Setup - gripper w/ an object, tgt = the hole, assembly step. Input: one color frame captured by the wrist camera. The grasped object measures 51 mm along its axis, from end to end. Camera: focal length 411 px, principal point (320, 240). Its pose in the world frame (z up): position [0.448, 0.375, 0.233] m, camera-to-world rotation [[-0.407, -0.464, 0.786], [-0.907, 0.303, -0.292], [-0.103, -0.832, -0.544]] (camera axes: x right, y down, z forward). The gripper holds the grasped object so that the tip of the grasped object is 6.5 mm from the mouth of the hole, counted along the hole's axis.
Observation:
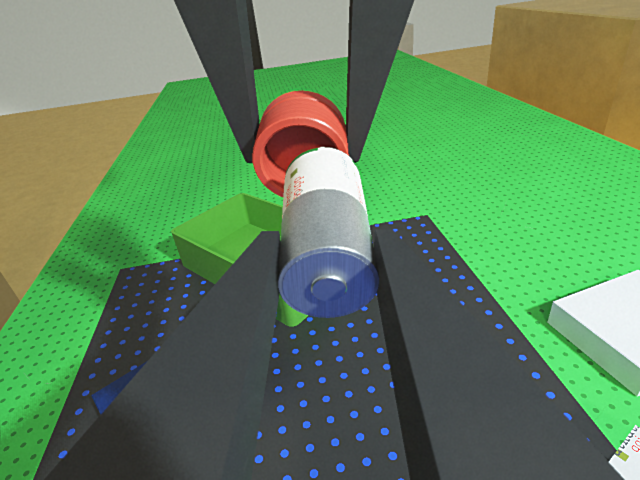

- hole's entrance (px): (300, 162)
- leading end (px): (322, 181)
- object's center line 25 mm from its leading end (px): (325, 225)
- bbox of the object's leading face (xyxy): [284, 147, 359, 211]
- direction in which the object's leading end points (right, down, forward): [-0.03, -0.64, 0.76]
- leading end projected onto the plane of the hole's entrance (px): (322, 171)

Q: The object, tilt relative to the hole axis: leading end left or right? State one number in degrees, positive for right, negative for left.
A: -2

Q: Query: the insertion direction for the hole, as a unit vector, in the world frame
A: [0.90, -0.42, 0.14]

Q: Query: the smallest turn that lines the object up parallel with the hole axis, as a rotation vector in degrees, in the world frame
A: [0, -1, -2]

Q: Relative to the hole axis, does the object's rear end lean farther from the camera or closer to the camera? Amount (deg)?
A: 1° closer

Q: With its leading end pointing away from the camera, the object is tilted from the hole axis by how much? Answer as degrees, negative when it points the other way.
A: 1

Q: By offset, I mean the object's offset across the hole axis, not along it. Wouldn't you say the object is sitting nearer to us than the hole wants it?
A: No

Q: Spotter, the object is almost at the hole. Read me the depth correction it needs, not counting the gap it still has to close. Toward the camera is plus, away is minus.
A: +3 mm

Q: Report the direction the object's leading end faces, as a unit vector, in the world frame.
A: [0.91, -0.39, 0.12]

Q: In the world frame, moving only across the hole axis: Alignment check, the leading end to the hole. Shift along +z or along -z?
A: +z
